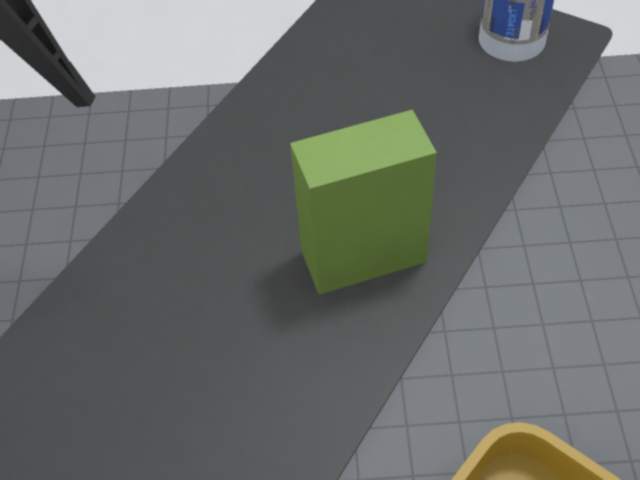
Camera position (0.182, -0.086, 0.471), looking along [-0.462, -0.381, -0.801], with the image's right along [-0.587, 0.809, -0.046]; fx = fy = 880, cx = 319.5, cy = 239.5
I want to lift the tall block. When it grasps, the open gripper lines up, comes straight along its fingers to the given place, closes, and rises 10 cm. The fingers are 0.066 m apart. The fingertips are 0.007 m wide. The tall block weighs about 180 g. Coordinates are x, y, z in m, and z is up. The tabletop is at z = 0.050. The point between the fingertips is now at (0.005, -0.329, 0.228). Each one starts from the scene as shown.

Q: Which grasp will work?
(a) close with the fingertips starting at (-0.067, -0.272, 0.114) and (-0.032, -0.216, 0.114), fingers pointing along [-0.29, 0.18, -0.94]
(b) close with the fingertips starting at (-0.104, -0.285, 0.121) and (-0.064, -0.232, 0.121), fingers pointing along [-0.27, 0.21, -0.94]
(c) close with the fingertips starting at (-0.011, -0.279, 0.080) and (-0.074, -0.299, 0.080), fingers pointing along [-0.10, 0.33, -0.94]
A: (b)

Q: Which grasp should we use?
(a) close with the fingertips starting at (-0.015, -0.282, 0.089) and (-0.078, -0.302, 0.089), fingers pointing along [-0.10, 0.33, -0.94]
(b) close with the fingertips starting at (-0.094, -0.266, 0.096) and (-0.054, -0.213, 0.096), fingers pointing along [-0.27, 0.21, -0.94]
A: (b)

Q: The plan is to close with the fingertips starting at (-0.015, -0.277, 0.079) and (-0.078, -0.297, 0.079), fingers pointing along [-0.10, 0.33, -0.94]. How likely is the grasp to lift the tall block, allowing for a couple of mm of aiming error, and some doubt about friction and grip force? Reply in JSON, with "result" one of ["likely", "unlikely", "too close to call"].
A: {"result": "unlikely"}

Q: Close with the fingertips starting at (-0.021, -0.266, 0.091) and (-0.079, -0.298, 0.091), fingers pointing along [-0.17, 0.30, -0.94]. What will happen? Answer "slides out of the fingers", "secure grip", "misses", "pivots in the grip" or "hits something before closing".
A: slides out of the fingers

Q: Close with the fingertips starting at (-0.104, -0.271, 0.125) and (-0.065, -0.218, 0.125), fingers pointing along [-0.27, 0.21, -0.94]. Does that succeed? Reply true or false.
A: true

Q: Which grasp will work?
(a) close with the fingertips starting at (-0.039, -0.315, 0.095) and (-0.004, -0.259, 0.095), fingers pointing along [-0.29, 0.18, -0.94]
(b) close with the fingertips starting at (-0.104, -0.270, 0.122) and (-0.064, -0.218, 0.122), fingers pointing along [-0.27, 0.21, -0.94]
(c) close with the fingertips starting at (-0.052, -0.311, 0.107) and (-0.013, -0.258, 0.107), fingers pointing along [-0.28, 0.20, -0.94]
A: (b)

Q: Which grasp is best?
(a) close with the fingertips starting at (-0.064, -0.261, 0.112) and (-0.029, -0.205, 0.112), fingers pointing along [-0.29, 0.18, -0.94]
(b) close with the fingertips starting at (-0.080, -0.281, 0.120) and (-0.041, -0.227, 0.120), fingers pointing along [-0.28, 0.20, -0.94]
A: (b)
